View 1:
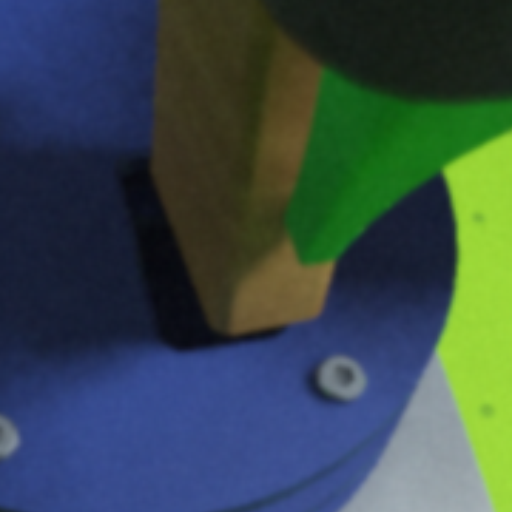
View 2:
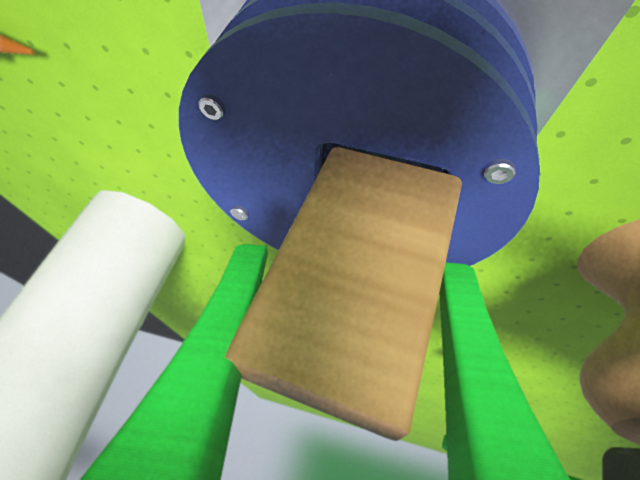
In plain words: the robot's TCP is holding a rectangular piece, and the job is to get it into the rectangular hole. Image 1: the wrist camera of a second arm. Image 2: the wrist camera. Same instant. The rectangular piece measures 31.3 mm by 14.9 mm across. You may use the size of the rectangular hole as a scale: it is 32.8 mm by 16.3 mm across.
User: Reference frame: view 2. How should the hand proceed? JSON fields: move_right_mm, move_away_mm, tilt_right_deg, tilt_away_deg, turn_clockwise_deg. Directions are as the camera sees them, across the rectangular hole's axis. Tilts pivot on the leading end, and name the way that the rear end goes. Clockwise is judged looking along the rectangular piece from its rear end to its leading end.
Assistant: {"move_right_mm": -2.9, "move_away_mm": 3.7, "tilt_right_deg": 5, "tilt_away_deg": 2, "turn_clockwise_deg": 3}

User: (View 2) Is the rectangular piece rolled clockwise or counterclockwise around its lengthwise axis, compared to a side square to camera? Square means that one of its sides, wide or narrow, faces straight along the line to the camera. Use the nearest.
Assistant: Counterclockwise

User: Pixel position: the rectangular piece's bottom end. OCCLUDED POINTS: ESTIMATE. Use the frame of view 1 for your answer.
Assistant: (232, 234)

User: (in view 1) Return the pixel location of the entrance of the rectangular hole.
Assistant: (198, 237)

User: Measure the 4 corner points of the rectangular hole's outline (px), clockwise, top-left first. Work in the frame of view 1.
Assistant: (116, 156), (227, 141), (288, 330), (165, 350)

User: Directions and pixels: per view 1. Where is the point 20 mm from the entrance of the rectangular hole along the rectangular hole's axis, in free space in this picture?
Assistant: (208, 139)

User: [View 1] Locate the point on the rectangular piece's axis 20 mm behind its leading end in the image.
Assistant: (248, 121)

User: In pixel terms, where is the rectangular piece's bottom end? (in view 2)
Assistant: (390, 183)

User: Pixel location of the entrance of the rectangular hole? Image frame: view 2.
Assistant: (378, 180)

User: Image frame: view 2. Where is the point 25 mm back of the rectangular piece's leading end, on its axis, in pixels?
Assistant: (360, 266)

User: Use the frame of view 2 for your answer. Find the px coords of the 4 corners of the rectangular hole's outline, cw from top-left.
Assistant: (319, 142), (453, 173), (432, 213), (317, 186)

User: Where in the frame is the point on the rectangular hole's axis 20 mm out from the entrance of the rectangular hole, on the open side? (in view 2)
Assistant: (362, 243)

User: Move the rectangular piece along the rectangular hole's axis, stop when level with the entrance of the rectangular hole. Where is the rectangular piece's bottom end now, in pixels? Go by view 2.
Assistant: (392, 173)

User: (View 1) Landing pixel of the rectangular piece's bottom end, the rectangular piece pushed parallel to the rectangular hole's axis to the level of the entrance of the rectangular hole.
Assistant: (230, 250)

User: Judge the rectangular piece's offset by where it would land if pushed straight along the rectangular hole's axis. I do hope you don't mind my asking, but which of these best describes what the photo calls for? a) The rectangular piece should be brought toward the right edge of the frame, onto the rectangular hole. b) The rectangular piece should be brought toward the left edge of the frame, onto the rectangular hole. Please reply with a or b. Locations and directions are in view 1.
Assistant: b

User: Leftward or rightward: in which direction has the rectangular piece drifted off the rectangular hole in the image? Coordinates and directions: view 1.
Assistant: Rightward

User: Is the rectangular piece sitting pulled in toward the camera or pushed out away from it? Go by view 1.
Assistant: Pulled in toward the camera, 1.4 mm.

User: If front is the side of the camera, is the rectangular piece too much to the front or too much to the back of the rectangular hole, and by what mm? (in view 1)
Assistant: Too much to the front, 1.4 mm.
